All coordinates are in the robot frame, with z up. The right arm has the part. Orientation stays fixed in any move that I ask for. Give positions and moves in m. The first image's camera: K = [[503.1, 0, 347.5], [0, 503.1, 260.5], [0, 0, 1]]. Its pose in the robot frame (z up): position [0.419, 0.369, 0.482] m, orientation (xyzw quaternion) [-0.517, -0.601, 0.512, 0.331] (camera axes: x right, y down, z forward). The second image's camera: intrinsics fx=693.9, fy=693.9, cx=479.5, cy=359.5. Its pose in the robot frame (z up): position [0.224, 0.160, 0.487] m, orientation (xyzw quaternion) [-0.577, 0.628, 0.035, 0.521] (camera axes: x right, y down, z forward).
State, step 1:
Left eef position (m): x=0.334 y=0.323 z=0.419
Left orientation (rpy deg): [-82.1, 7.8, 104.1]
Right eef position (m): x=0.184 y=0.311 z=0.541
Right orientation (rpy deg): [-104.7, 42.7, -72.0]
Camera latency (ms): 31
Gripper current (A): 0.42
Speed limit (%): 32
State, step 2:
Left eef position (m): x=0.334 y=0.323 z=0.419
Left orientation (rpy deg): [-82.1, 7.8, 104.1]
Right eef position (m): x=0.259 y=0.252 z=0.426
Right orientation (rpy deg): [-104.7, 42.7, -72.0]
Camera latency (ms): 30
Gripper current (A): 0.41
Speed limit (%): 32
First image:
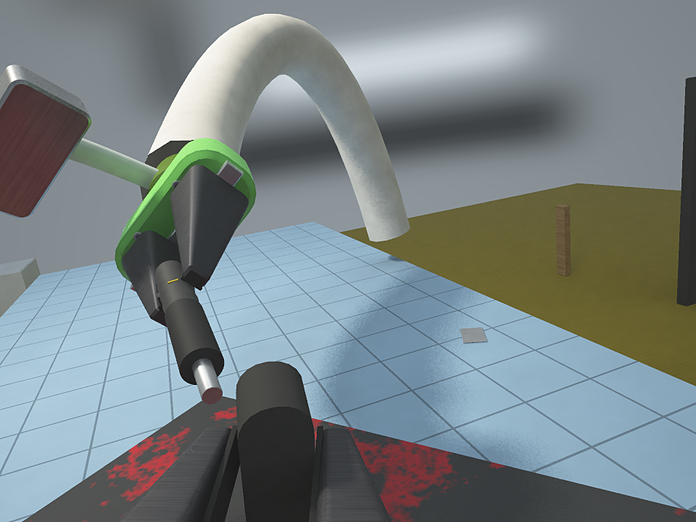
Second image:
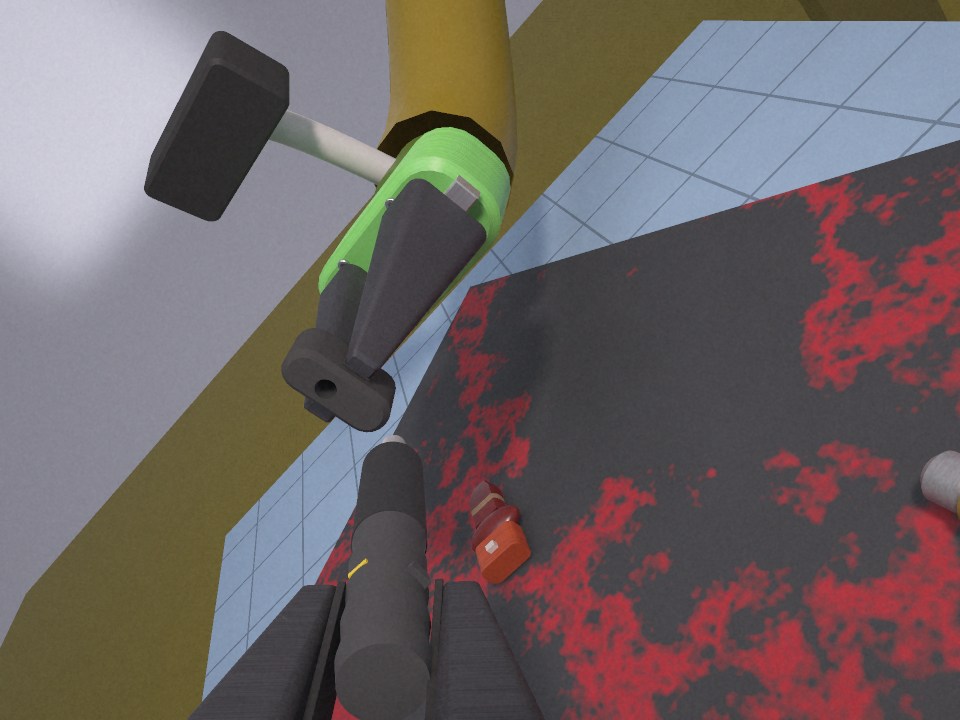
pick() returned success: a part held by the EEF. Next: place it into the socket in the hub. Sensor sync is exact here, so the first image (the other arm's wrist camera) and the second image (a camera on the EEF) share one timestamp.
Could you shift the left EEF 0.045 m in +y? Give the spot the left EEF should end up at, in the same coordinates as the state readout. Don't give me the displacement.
x=0.334 y=0.368 z=0.419
